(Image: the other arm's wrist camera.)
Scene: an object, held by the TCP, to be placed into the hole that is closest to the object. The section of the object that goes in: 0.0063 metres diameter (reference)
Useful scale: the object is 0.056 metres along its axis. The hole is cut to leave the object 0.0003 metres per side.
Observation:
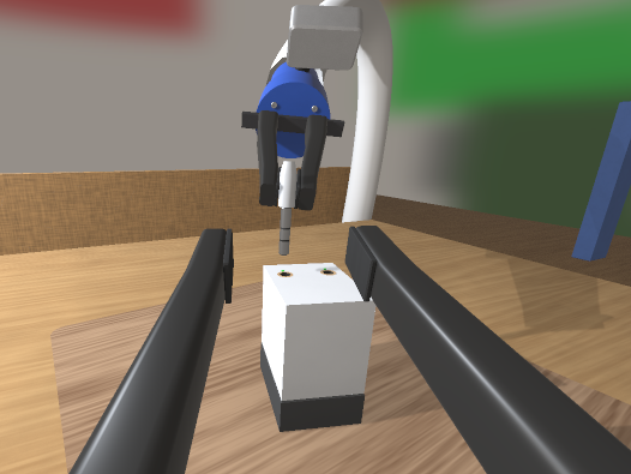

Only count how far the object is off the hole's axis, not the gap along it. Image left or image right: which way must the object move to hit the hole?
Image right
